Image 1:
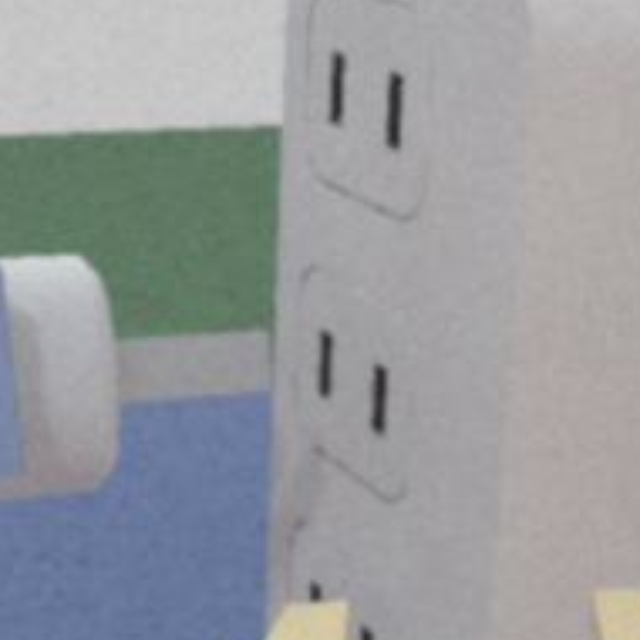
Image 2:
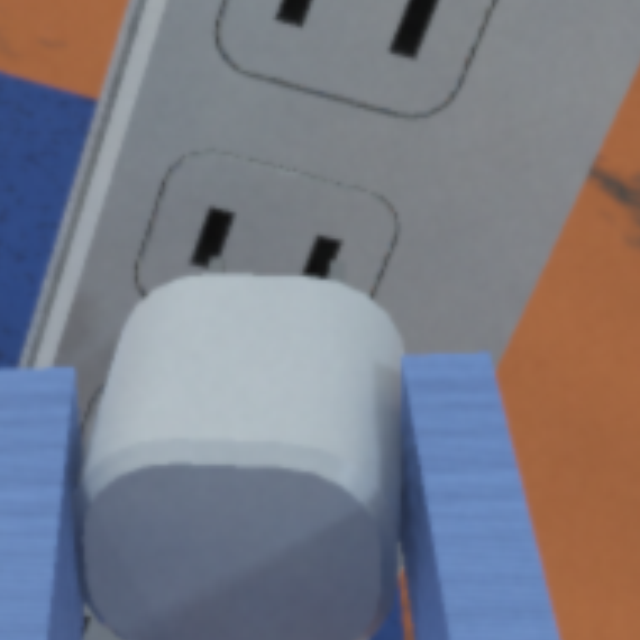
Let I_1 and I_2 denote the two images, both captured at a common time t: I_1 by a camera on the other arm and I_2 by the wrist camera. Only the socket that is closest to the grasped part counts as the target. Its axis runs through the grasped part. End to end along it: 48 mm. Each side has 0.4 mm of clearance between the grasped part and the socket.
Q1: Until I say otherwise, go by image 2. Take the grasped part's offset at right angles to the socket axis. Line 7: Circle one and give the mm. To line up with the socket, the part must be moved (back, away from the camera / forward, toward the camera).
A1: Back, away from the camera, 3.7 mm
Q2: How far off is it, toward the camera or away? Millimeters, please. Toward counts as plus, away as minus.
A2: +3.7 mm
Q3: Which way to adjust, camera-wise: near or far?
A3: Far.
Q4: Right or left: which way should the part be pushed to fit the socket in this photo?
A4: It should be pushed to the left.
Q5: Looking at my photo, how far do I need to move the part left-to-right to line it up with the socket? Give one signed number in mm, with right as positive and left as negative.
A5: -1.2 mm
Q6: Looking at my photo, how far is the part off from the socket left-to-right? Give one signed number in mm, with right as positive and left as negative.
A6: +1.2 mm
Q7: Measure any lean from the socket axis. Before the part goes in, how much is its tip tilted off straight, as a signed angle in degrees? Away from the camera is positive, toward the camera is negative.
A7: +3°
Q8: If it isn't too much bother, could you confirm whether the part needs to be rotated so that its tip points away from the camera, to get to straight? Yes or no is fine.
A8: No
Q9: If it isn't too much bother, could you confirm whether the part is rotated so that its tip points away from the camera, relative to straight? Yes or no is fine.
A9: Yes
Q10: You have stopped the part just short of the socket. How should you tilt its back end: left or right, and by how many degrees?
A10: Right, 7°
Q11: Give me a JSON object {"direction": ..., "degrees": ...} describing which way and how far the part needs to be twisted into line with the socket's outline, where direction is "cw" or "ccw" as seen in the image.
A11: {"direction": "cw", "degrees": 19}
